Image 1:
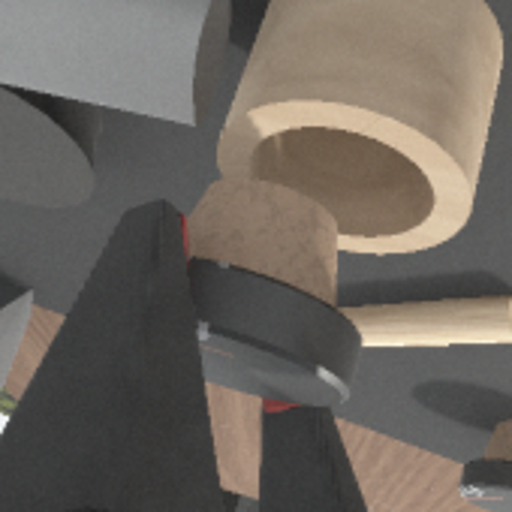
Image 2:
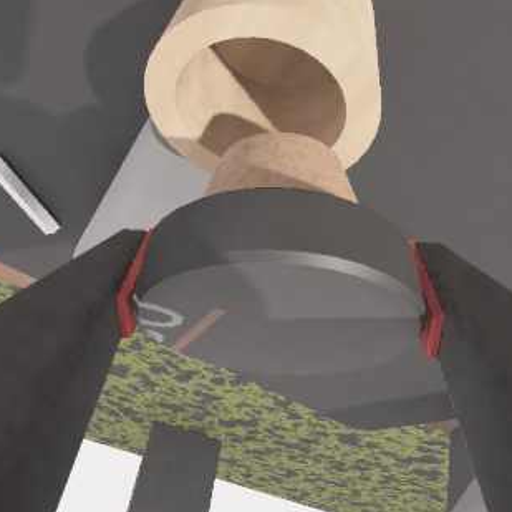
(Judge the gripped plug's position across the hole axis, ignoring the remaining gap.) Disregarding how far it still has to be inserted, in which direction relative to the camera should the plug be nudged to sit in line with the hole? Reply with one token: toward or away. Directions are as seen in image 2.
toward
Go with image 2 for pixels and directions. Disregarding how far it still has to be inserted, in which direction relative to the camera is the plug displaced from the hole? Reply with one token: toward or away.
away
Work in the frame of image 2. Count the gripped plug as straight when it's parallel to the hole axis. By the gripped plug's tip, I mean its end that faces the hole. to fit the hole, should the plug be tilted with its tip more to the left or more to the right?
right
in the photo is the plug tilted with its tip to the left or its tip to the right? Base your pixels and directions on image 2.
left
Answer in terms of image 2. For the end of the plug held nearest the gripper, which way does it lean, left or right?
right
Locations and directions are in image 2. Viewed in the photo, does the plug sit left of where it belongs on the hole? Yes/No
No
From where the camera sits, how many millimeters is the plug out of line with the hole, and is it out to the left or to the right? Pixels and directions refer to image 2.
5.9 mm, to the right
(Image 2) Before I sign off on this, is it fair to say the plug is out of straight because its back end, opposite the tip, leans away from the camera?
Yes
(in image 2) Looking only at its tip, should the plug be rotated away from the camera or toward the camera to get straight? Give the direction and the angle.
Away from the camera, 2°
